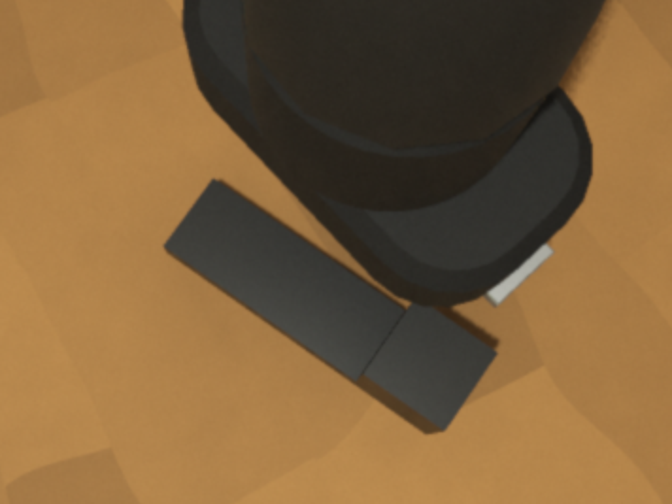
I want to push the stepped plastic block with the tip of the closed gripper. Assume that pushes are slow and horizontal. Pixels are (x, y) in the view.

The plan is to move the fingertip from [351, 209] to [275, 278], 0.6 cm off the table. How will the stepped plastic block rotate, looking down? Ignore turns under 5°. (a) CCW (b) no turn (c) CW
a
